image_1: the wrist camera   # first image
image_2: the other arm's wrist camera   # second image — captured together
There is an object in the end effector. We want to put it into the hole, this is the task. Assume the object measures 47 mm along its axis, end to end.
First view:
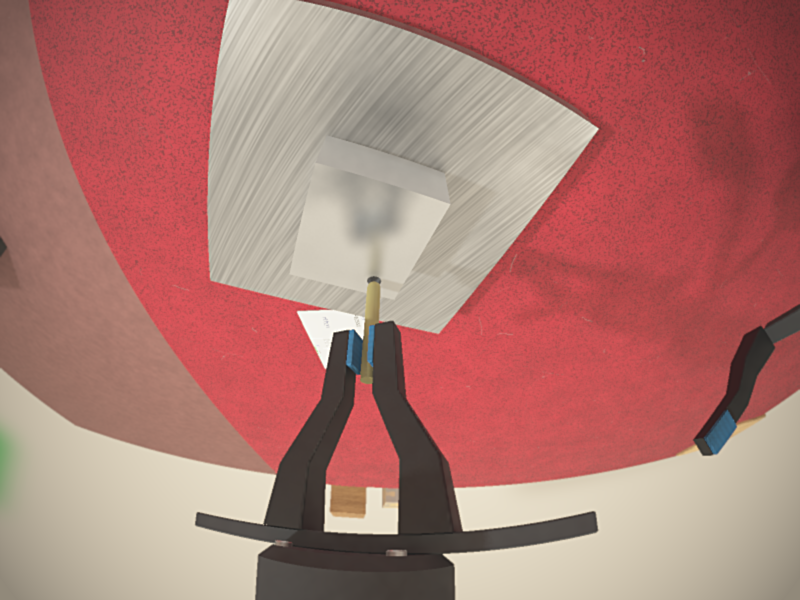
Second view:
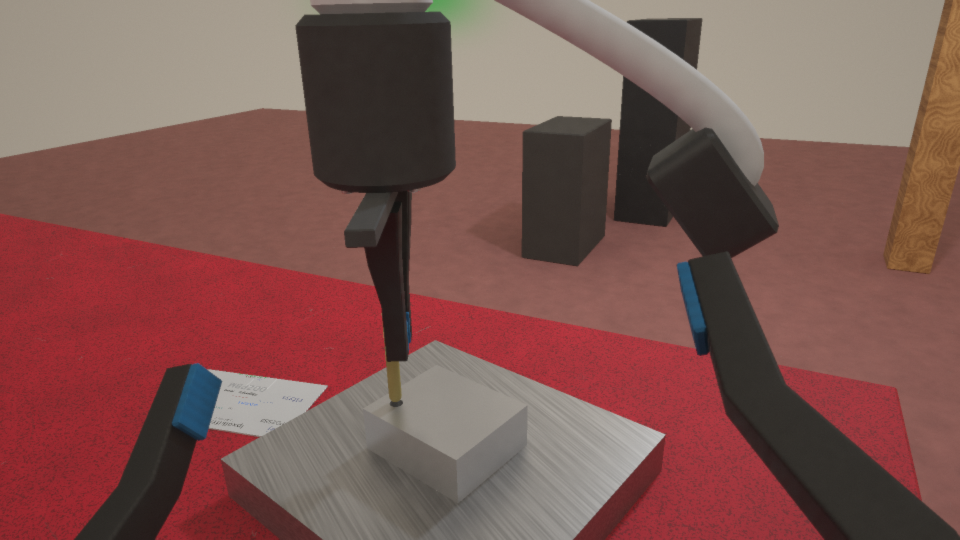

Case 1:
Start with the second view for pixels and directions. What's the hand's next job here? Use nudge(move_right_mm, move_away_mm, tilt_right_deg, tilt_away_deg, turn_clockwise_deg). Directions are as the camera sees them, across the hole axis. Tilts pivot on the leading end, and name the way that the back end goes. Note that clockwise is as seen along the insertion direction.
nudge(0.2, 0.0, 0, 0, 0)
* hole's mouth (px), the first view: x=374, y=281
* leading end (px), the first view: x=374, y=283
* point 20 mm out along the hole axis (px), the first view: x=371, y=318
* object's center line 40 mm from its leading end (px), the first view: x=369, y=364
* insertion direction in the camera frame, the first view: [0.00, -0.77, 0.63]
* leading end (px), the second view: x=395, y=400
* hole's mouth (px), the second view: x=396, y=403
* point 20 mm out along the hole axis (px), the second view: x=393, y=366
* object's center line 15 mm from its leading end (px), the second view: x=393, y=373
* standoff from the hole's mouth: 1.2 mm
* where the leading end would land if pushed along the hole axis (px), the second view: x=396, y=403
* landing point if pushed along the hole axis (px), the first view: x=374, y=281
